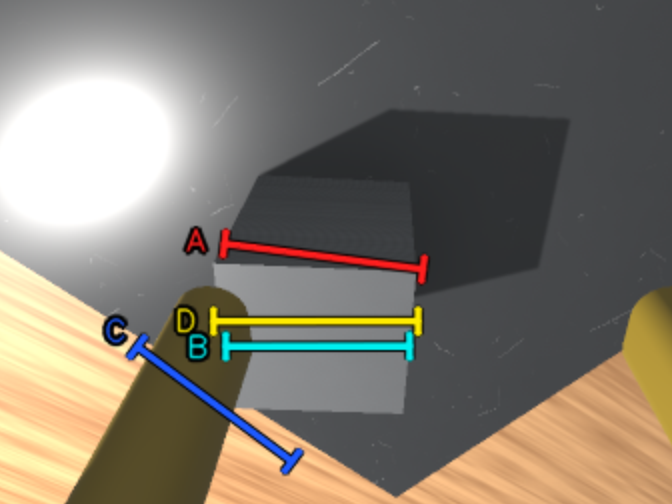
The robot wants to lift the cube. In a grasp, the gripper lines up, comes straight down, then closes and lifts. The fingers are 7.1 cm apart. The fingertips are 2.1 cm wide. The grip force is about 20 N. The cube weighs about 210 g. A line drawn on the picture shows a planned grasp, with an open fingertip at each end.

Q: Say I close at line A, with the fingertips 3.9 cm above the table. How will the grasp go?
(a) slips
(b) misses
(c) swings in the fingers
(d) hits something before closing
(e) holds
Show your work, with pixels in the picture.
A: Open fingertips: (224, 243) and (422, 269)
Way in: clear.
The fingers overlap it by 2.3 cm from their tips.
Width at the pads: 6.2 cm
Once gripped, the pads press on it about 5° from head-on.
Weight: about 210 g
Center of mass: (325, 286), 2.1 cm horizontally from the middle of where it's gripped
The pads can hold that.
Answer: e
